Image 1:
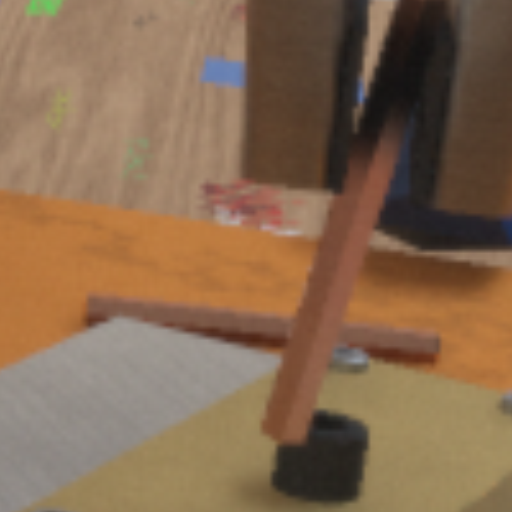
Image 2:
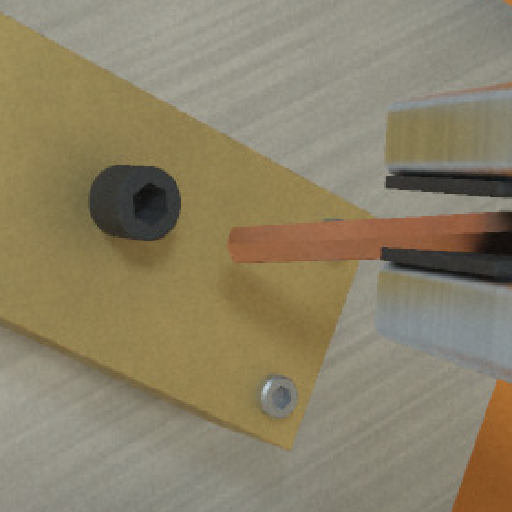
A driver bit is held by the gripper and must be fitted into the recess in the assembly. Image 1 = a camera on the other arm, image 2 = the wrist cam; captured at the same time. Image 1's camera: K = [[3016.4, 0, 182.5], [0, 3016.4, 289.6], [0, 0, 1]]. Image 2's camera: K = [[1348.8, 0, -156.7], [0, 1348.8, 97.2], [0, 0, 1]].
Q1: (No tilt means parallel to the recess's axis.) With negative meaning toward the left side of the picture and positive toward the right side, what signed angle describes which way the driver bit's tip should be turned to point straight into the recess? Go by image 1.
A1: +8°
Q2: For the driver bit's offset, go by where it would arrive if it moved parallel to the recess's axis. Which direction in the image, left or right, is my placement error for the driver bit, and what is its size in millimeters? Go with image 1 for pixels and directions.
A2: Left, 3.9 mm
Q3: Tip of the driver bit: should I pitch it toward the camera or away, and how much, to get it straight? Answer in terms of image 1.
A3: Toward, 17°
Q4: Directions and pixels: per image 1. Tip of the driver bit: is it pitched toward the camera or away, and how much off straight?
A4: Away, 17°
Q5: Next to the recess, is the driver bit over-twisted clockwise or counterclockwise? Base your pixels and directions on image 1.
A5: counterclockwise
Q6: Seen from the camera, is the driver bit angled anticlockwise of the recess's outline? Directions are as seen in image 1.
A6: Yes
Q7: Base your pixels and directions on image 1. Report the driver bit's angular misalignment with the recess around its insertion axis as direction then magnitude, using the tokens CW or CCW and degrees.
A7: CCW 20
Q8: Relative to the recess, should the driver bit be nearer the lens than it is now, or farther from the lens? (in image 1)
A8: Farther
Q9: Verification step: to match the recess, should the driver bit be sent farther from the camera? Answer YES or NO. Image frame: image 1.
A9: YES
